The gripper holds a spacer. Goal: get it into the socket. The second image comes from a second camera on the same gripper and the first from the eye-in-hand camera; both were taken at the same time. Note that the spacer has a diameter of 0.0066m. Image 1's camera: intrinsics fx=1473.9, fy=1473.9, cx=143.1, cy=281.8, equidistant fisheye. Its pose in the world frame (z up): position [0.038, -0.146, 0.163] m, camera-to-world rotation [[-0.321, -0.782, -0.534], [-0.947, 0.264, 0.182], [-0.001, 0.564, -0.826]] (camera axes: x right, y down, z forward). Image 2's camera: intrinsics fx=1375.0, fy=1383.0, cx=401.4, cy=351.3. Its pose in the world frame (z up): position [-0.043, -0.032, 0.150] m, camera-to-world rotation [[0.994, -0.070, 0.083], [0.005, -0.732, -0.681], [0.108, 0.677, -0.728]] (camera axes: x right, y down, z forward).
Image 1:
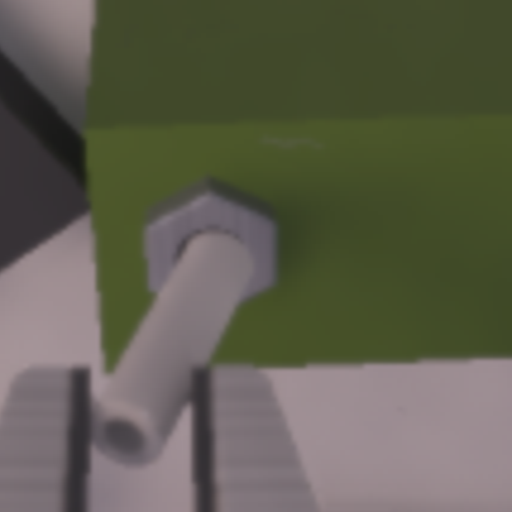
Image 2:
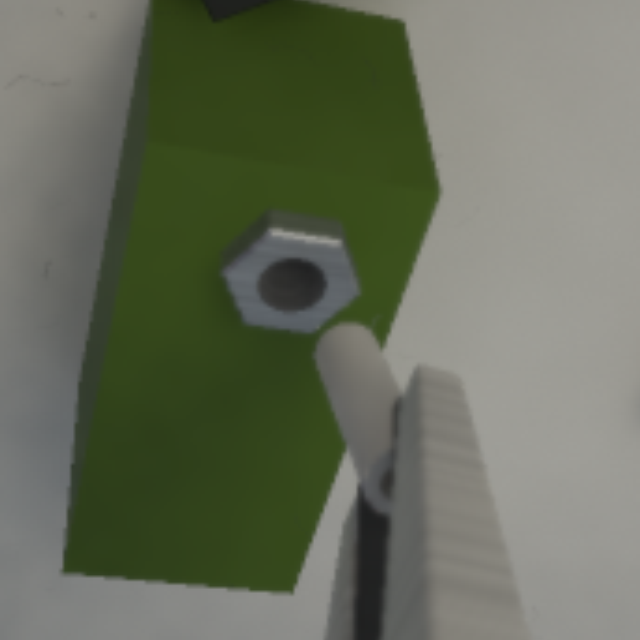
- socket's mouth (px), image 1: (211, 258)
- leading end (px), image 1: (219, 261)
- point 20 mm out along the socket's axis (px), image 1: (219, 380)
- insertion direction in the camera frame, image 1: [0.00, -0.56, 0.83]
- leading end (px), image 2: (346, 352)
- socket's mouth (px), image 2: (291, 285)
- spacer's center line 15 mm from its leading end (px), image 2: (374, 419)
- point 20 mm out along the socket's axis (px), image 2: (302, 421)
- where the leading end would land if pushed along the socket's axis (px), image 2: (340, 296)
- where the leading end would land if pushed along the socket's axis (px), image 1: (215, 212)

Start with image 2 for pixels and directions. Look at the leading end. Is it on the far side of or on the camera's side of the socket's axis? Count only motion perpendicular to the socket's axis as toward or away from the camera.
far side

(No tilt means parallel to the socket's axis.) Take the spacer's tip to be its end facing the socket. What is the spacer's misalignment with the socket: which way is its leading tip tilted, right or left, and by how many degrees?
Left, 7 degrees

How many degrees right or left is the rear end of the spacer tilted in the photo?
7° right.

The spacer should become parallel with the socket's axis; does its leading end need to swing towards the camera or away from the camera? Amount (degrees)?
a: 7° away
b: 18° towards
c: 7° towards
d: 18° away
b

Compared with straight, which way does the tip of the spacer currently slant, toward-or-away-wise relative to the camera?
Away from the camera

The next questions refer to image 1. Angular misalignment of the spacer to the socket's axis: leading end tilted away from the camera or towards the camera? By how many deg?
2° away

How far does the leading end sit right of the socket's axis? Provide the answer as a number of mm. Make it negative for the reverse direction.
0.7
